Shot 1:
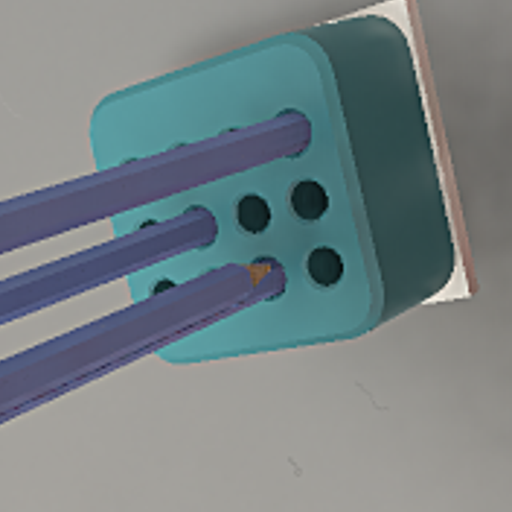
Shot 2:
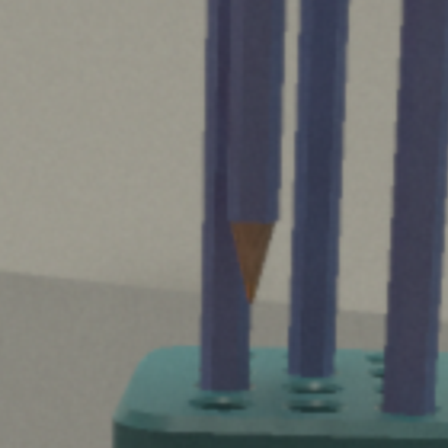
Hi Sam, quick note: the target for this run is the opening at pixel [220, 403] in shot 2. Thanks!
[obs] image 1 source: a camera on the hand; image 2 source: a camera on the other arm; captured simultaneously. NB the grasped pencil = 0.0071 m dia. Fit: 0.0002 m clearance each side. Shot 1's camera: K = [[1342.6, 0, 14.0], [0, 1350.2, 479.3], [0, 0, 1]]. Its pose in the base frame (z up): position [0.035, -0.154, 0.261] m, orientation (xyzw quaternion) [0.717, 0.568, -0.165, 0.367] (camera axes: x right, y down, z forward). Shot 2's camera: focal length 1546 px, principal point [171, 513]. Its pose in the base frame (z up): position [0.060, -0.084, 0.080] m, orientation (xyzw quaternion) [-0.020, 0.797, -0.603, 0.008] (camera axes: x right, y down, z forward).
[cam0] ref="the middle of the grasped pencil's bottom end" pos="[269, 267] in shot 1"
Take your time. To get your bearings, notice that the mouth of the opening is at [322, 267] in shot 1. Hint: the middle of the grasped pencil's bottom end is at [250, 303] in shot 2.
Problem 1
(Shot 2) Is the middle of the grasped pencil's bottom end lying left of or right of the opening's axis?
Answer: Right

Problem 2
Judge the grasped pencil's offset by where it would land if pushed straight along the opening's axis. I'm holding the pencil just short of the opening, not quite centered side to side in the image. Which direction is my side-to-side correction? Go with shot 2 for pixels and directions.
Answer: Leftward.

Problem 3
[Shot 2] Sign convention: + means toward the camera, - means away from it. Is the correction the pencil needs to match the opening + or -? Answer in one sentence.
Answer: The correction is +.
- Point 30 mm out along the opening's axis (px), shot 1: [237, 307]
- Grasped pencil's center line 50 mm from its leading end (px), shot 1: [103, 341]
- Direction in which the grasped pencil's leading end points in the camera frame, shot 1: [0.65, -0.34, 0.68]
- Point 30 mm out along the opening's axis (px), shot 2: [225, 179]
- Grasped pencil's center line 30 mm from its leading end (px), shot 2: [256, 73]
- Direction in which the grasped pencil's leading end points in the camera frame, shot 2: [-0.01, 0.96, 0.27]
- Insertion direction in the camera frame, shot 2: [-0.01, 0.96, 0.27]
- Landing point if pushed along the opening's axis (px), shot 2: [248, 400]
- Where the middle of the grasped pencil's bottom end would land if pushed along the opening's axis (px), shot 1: [306, 250]

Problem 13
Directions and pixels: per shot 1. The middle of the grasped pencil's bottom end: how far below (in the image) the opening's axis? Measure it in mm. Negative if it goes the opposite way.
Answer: -4

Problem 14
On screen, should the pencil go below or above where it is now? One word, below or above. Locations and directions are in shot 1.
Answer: below
